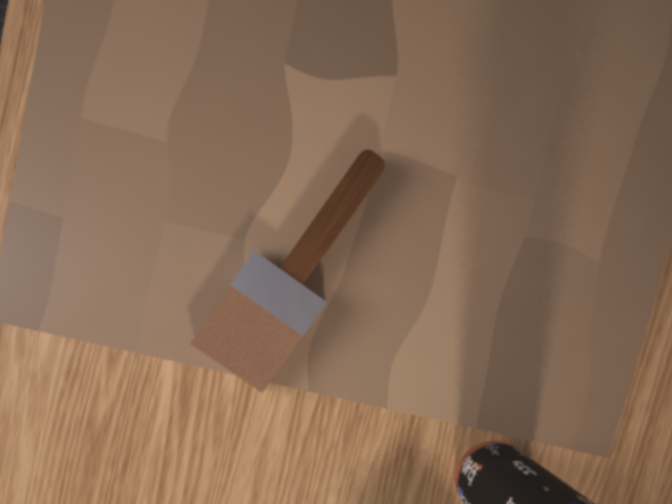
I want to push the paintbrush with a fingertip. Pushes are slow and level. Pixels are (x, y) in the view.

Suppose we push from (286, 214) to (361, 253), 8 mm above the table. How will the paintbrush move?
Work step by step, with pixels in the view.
In the view, it goes mostly right.
The center of mass is at (284, 286).
The push's line passes above the center of mass.
Pushing right, above the center of mass, turns it clockwise.
Answer: It slides, and turns clockwise by about 30° (seen from above).
